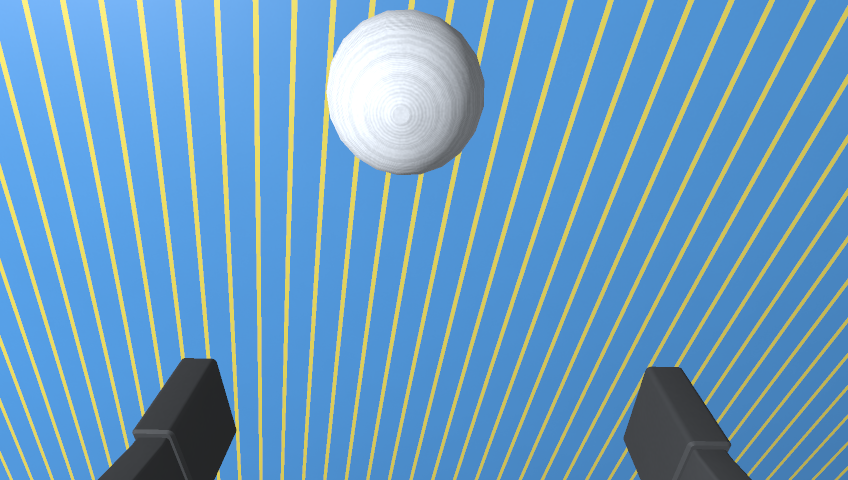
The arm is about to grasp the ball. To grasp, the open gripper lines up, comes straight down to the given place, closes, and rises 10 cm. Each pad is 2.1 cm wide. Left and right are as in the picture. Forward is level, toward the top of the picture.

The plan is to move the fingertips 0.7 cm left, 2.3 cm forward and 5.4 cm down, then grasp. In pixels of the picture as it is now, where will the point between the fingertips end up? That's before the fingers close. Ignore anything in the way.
(408, 208)

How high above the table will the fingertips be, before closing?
3.0 cm

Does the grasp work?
No

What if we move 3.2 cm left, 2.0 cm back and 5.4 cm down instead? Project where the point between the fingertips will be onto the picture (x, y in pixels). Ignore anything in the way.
(340, 316)

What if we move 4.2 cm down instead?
(430, 292)
